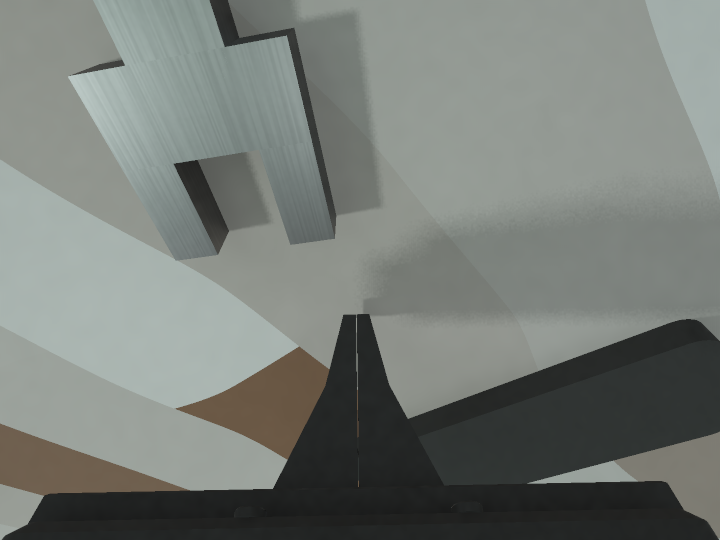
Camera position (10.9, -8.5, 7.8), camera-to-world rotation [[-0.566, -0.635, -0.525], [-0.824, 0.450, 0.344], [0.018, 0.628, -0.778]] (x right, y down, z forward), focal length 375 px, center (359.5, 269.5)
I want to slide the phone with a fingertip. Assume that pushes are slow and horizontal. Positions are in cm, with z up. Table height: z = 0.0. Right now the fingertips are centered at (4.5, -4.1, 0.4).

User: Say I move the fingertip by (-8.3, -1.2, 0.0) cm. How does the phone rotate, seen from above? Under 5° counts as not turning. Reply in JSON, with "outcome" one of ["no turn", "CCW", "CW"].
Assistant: {"outcome": "no turn"}
